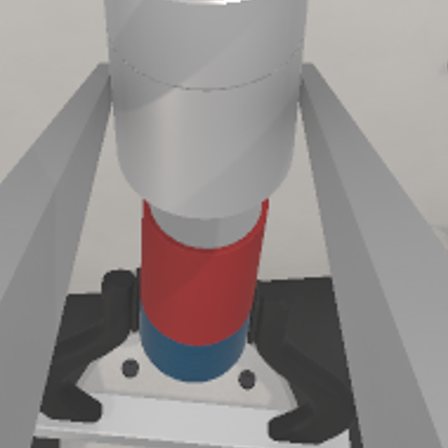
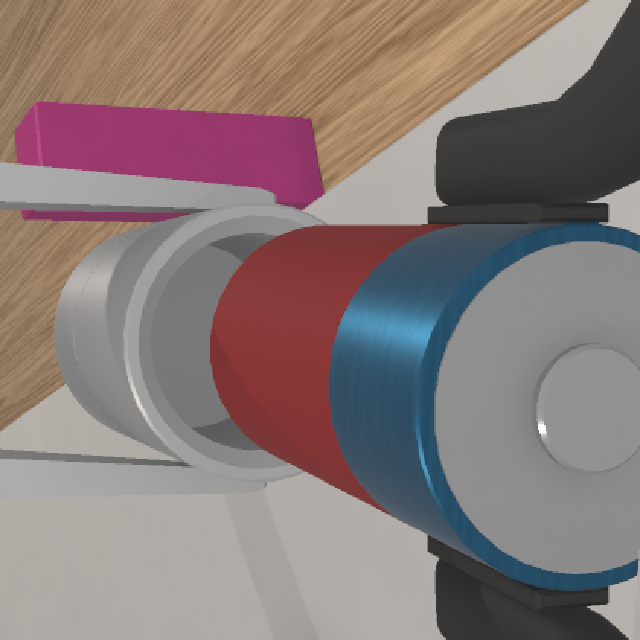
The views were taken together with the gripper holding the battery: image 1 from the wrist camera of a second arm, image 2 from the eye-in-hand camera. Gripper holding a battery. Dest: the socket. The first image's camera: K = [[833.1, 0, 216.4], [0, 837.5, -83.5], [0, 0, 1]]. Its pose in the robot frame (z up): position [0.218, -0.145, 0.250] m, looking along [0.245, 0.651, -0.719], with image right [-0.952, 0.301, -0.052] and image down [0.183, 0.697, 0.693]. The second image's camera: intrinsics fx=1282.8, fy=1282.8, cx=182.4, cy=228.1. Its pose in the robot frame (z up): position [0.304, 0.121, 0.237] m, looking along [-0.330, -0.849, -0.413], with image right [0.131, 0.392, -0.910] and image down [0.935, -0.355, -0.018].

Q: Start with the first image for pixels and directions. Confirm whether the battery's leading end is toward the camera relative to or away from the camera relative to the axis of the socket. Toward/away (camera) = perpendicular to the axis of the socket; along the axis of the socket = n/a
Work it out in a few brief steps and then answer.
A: The first image: leading end at (205, 196), socket at (205, 143)
The second image: leading end at (324, 345), socket at (261, 341)
Let g be the gap along the axis, d the offset away from the first image's camera, and s the offset to the right in the first image
s ≈ 0.2 mm
In the first image it looks 10.5 mm out along the axis: 0.64 g - 0.77 d = 10.5
In the second image it looks 6.8 mm out along the axis: 0.32 g + 0.95 d - 0.04 s = 6.8
Solving: g = 17.8 mm, d = 1.2 mm
So: away
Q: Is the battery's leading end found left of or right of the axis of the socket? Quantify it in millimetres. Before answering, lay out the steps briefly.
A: Leading end at (205, 196), socket at (205, 143)
Gap along the axis ≈ 17.7 mm
Pushed straight in, it lands at (206, 138)
Its miss has a component of 0.9 px right
Scale that way ≈ 5.17 px/mm
Offset = 0.9 / 5.17 = 0.2 mm
So: 0.2 mm right
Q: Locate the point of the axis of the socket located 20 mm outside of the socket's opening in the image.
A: (204, 208)
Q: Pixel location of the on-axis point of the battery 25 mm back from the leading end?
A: (199, 267)
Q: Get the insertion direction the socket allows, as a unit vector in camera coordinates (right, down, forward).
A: [0.01, -0.82, -0.57]
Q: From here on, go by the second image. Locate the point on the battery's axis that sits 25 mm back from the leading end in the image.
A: (427, 369)
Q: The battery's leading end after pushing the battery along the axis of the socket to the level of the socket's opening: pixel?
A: (270, 340)
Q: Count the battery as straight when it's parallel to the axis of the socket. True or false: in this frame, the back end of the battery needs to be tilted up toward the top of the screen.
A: True
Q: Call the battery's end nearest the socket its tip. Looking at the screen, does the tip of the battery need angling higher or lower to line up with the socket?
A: Lower
